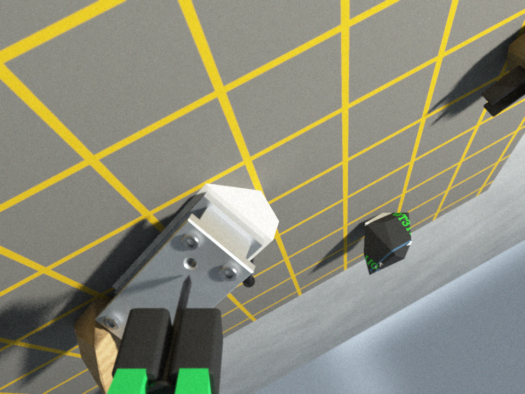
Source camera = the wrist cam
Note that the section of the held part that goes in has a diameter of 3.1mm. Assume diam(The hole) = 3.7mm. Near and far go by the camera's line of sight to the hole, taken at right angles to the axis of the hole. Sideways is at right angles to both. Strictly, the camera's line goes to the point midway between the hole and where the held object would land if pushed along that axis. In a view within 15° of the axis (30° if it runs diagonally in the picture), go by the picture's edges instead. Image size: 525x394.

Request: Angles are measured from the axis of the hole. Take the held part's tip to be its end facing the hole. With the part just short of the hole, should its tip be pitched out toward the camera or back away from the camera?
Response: Out toward the camera
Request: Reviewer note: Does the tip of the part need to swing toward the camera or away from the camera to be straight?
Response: The tip needs to swing 5° toward the camera.
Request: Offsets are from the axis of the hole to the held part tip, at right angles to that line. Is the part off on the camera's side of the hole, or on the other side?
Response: the other side
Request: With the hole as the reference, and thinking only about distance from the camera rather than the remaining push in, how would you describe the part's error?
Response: Further from the camera than the target
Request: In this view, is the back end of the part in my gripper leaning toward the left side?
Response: No
